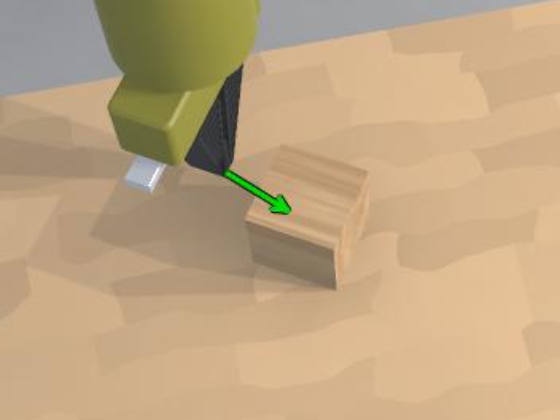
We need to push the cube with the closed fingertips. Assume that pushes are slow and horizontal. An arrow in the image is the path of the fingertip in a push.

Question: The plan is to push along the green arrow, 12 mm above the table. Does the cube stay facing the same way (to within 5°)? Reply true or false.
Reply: true

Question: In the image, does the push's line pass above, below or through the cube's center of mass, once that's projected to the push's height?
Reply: Through it

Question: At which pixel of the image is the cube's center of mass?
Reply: [309, 217]

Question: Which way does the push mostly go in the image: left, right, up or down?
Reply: right
